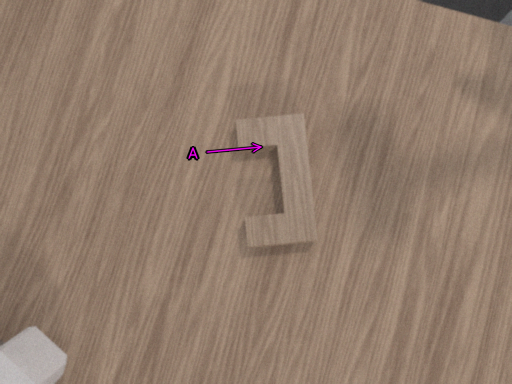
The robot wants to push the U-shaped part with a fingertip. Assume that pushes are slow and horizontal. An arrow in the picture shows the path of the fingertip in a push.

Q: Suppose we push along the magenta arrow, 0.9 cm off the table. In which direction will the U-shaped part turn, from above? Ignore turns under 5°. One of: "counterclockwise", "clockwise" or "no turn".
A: clockwise
